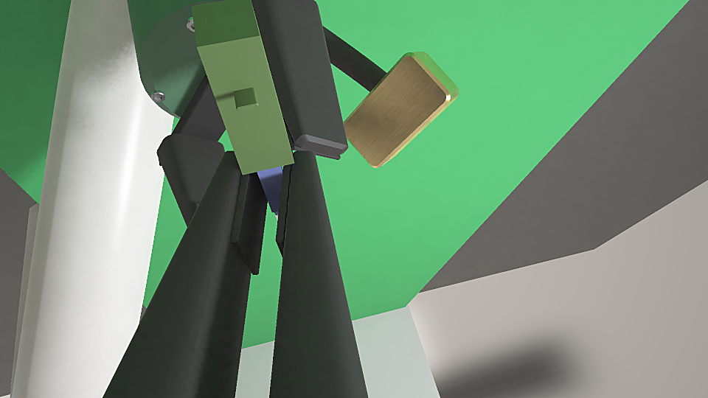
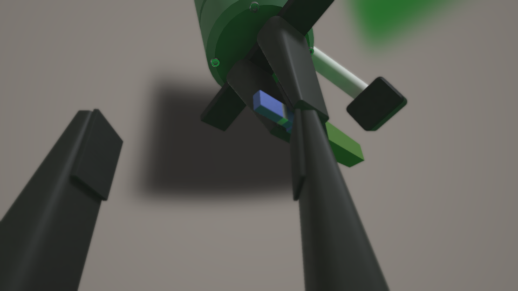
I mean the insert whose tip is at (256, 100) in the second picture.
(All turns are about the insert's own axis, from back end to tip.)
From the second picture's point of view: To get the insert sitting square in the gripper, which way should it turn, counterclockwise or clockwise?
counterclockwise
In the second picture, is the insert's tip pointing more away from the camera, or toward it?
toward
